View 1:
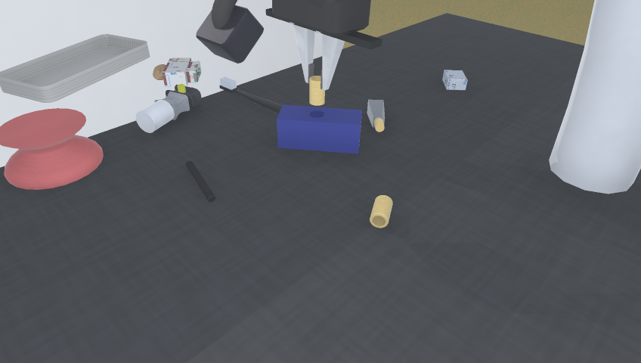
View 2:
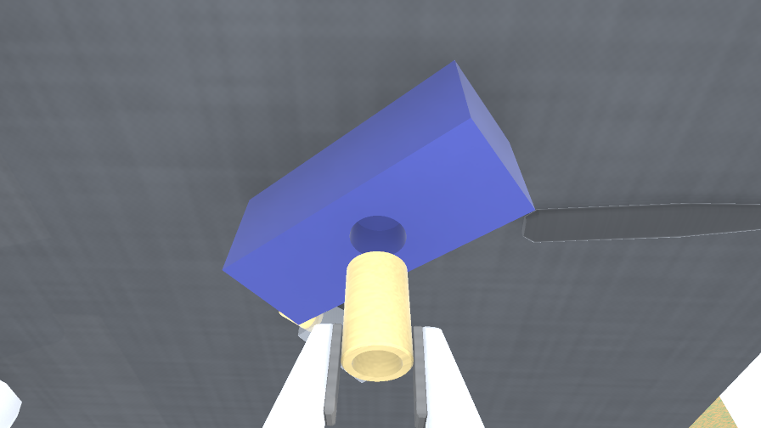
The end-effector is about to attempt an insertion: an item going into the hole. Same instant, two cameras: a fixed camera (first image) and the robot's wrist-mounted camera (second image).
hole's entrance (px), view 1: (316, 114)
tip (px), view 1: (317, 102)
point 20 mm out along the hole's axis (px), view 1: (317, 95)
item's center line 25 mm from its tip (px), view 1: (317, 78)
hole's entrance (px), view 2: (377, 237)
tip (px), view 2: (376, 272)
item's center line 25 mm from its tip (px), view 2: (377, 363)
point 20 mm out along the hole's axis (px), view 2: (376, 294)
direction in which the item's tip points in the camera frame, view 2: [0.00, -0.66, 0.75]
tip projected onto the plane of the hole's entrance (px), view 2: (378, 237)
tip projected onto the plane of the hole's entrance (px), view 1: (316, 114)
